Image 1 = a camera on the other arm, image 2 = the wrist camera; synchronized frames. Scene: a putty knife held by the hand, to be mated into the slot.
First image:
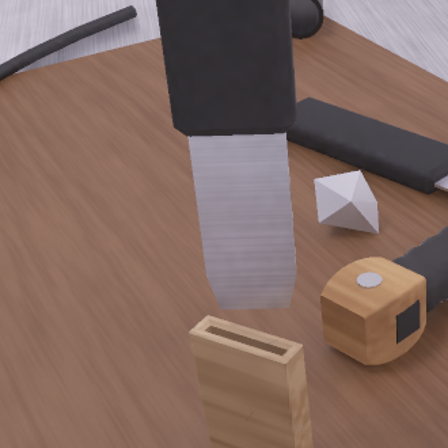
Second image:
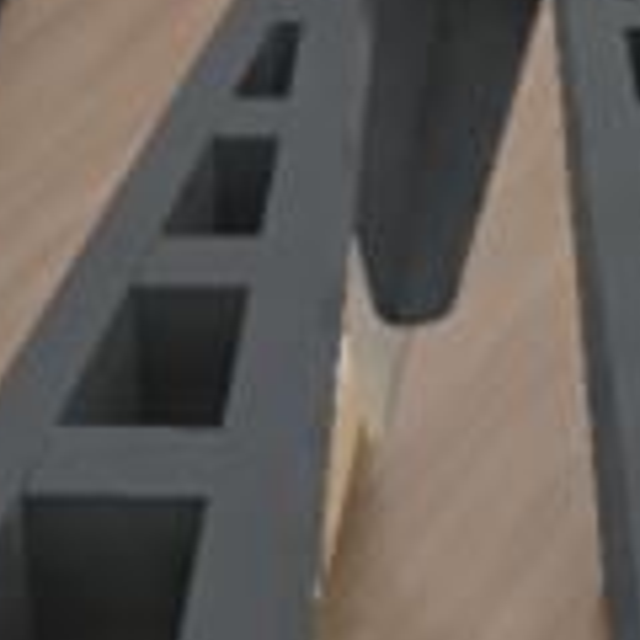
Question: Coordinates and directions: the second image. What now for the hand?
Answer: Swing the putty knife's upper end 6 degrees left, pivoting on its leading end. Twist it 29 degrees clockwise, as seen from its upper end. Shift the putty knife 5 mm left and 1 mm to the far side. Then slide it straight in.
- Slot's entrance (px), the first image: (244, 337)
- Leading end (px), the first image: (255, 308)
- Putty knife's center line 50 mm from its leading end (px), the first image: (229, 65)
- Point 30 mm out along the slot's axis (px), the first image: (225, 208)
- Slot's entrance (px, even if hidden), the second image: (311, 386)
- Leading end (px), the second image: (356, 380)
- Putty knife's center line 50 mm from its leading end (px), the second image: (402, 162)
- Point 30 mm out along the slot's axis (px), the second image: (304, 272)
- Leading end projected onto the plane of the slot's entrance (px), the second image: (356, 392)
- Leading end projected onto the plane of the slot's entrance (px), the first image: (257, 322)

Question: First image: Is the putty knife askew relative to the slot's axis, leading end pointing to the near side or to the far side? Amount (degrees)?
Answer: Near side, 5 degrees

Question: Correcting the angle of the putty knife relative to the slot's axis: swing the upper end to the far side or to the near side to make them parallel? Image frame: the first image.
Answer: Near side
